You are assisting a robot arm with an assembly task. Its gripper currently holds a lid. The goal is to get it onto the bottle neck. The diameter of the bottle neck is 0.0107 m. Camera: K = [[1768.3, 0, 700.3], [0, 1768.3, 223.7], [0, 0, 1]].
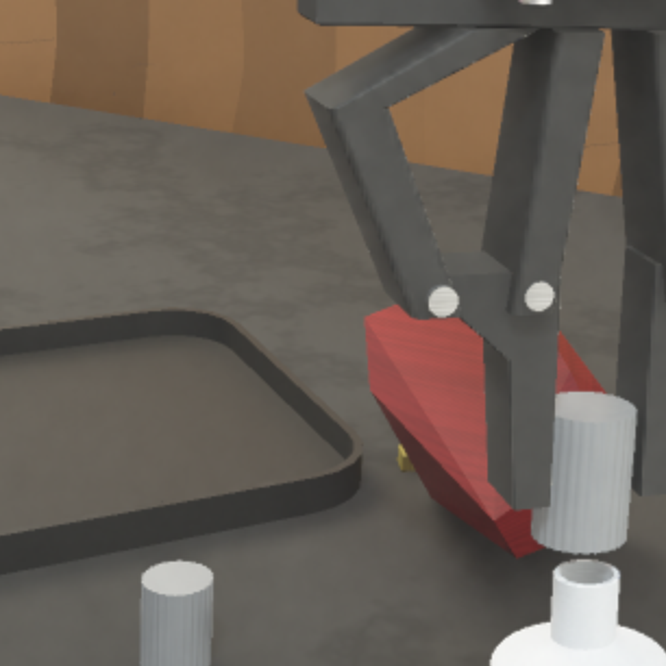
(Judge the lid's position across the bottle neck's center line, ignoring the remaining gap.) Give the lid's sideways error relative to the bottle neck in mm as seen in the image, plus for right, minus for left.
-1.7 mm
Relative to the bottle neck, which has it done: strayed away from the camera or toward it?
away
